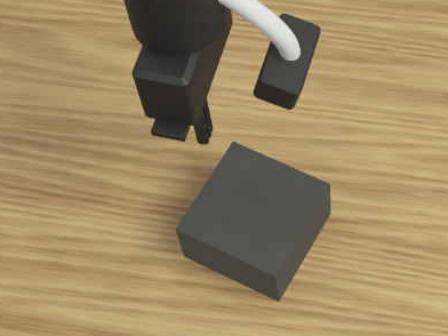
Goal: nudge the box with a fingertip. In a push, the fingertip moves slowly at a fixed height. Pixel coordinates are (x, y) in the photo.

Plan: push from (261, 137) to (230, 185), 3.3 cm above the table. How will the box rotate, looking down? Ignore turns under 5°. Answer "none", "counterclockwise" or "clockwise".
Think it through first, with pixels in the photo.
In the photo, it goes mostly down.
The center of mass is at (255, 221). Projected to the push's height, it's at (255, 216).
The push's line passes left of the center of mass.
Pushing down, left of the center of mass, turns it counterclockwise.
Answer: counterclockwise
